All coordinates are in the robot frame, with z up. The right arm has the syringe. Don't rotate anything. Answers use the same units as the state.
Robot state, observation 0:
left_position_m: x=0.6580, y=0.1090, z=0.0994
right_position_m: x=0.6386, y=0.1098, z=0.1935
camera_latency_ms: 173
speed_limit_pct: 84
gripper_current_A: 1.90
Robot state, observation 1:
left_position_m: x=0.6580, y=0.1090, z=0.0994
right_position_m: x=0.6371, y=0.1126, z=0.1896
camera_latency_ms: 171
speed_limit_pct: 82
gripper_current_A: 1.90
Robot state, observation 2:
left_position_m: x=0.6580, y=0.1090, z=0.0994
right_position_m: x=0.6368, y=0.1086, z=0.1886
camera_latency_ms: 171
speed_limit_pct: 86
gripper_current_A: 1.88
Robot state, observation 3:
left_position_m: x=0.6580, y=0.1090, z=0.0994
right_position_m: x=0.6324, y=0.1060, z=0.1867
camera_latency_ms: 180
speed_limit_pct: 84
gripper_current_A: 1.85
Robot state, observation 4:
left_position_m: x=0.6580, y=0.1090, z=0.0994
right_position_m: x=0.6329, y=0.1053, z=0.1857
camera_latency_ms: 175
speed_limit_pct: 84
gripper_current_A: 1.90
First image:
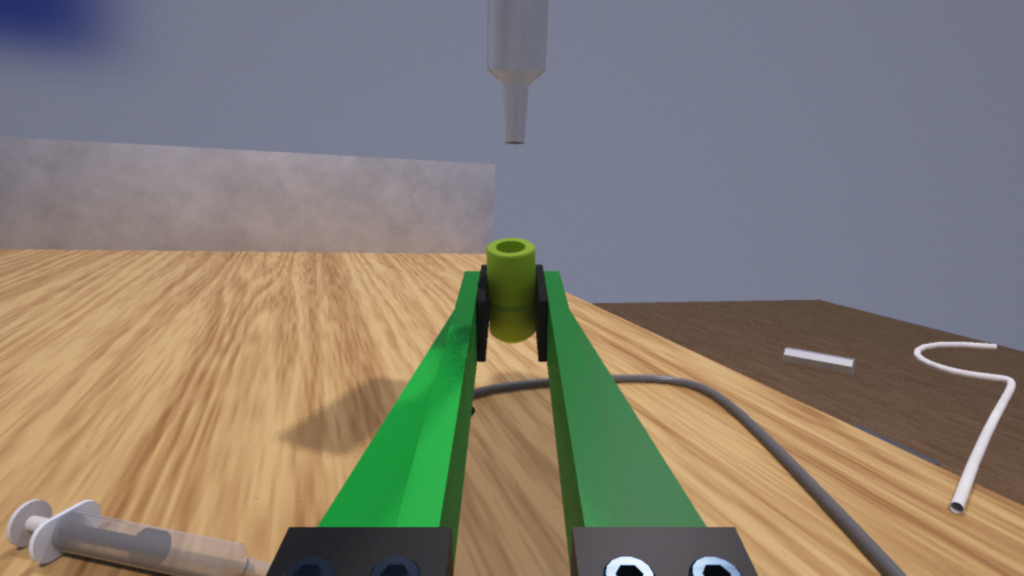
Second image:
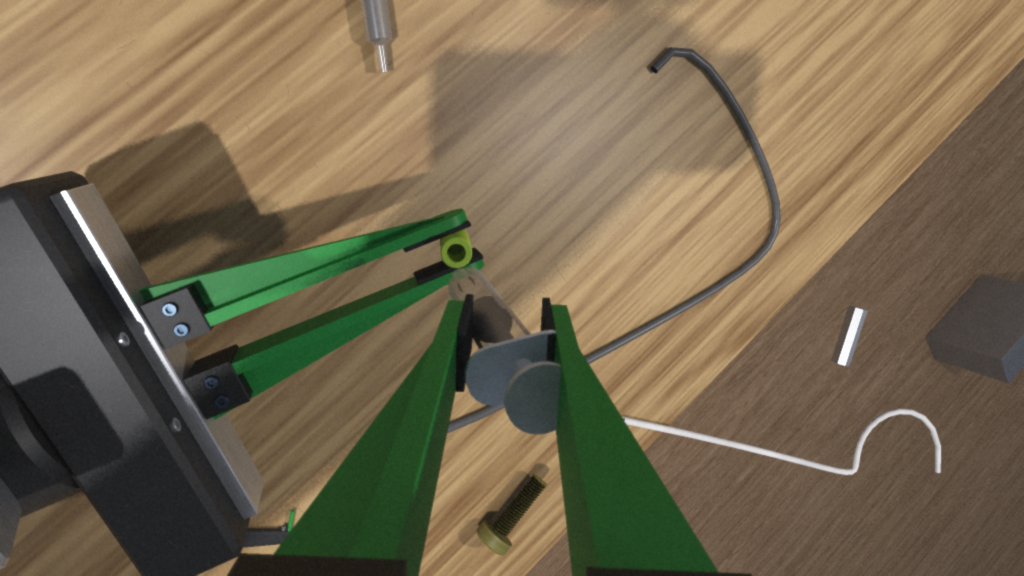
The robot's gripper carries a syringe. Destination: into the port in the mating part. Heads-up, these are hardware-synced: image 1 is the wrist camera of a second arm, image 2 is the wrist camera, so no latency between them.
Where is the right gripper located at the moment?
x=0.6329, y=0.1053, z=0.1857
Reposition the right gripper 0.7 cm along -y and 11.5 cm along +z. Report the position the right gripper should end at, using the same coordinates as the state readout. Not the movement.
x=0.6329, y=0.0983, z=0.3007
